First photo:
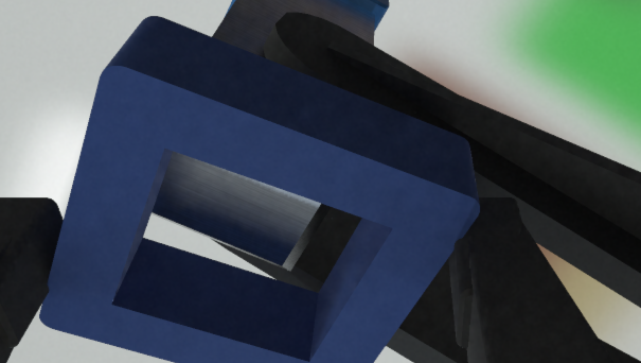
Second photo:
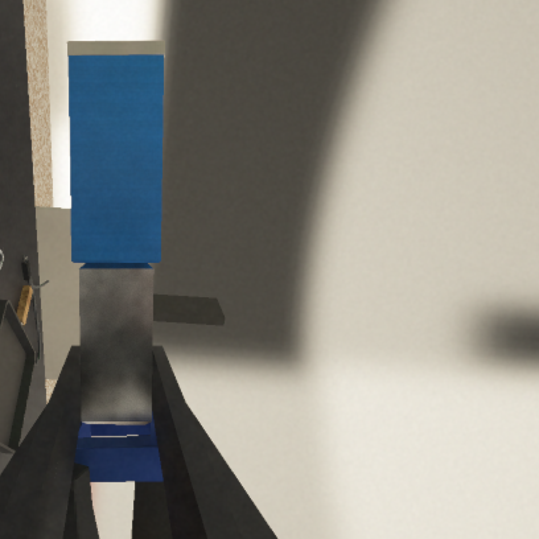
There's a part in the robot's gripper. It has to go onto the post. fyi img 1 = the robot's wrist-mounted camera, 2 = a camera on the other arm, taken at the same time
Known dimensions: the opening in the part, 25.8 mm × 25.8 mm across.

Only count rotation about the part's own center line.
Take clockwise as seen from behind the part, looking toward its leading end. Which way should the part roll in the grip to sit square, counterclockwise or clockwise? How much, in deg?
counterclockwise, 25 degrees
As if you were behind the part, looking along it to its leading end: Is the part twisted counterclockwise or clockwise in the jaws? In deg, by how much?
clockwise, 25 degrees
